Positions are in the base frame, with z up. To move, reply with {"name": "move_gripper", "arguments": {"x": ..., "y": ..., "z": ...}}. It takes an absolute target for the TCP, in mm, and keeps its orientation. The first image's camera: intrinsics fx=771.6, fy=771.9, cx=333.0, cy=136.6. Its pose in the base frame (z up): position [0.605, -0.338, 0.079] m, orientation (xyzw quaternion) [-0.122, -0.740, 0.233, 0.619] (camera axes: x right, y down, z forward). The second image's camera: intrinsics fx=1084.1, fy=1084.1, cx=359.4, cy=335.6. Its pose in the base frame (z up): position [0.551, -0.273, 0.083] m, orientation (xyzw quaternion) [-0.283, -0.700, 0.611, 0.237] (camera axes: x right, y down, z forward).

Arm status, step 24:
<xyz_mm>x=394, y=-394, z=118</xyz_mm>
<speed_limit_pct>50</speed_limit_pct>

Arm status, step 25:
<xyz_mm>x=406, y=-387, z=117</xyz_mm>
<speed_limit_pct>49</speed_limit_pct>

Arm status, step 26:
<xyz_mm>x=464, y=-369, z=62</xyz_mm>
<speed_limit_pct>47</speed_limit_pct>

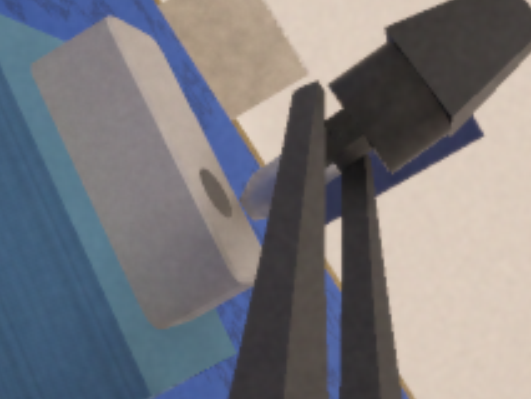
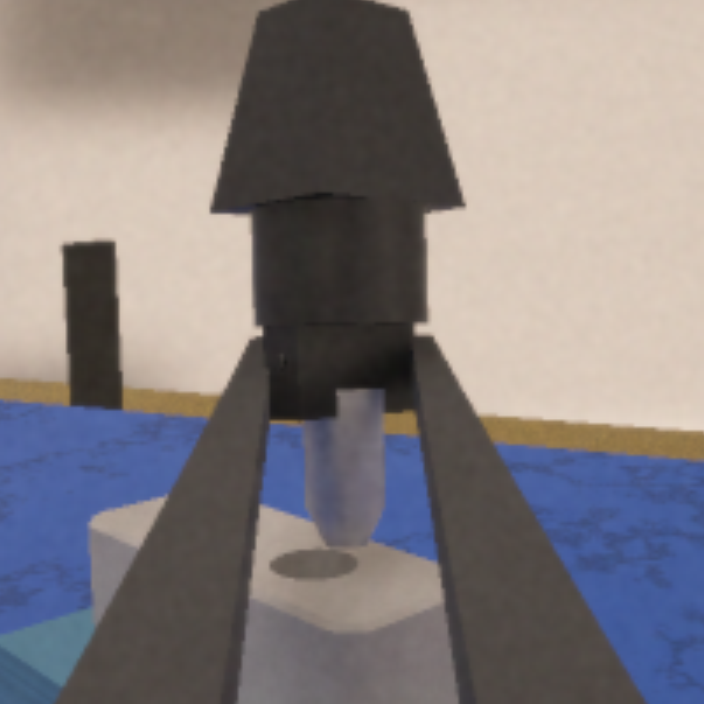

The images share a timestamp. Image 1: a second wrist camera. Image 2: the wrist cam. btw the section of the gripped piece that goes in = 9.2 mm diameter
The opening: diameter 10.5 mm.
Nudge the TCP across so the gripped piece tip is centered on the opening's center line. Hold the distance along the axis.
{"name": "move_gripper", "arguments": {"x": 464, "y": -374, "z": 62}}
